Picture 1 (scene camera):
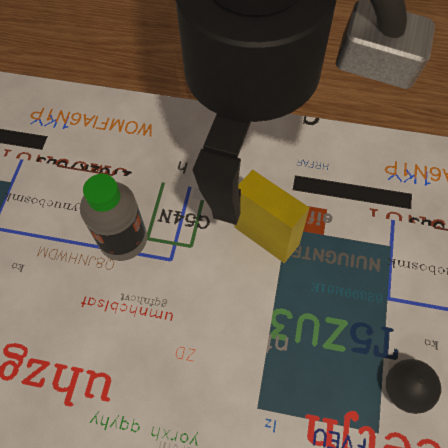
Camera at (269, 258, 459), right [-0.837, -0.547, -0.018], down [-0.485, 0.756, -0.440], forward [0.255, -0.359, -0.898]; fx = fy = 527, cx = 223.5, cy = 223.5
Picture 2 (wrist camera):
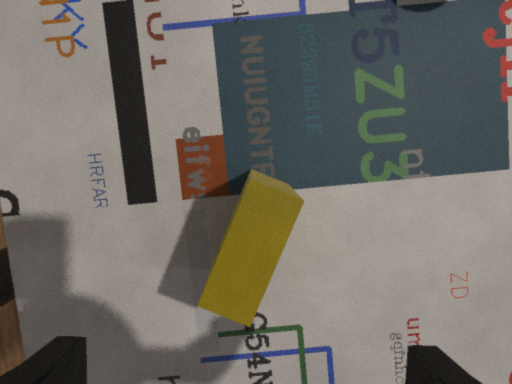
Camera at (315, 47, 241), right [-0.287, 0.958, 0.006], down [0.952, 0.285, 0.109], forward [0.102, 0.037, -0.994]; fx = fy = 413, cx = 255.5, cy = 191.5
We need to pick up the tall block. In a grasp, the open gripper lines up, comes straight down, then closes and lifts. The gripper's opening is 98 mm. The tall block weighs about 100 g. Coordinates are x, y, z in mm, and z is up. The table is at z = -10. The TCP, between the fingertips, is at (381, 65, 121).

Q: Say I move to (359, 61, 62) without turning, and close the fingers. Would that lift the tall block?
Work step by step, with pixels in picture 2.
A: Open fingertips: (144, 247) and (365, 254)
Their height above the table: 72 mm
Way in: clear.
The fingers overlap it by 5 mm from their tips.
Width at the pads: 32 mm
Once gripped, the pads press on it head-on.
Weight: about 100 g
Center of mass: (250, 235), 0 mm horizontally from the middle of where it's gripped
The pads can hold that.
Answer: Yes

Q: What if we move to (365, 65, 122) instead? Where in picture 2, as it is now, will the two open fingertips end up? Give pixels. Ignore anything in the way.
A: (98, 319) and (423, 327)

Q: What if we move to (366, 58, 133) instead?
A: (59, 330) and (416, 340)

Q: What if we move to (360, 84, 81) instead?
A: (185, 278) and (430, 285)
